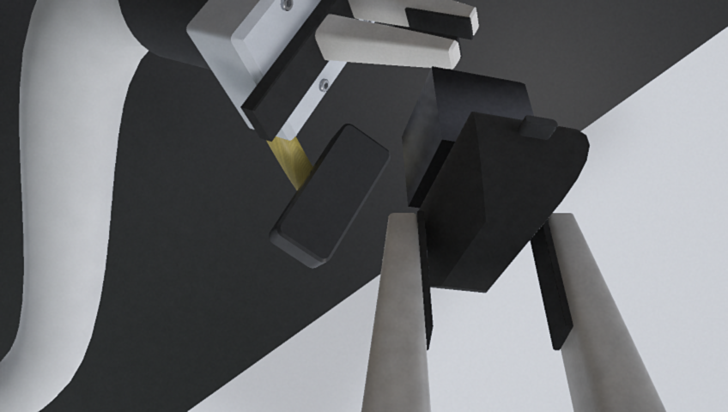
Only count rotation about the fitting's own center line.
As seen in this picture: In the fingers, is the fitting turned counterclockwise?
No
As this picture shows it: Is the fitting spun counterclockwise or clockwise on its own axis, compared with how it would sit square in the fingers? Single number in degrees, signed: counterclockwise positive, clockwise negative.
-14
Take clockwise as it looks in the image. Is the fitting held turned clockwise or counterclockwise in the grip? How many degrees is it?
14° clockwise
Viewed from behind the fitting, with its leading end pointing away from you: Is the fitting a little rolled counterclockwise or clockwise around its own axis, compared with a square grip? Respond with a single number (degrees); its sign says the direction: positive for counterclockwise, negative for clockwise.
-14
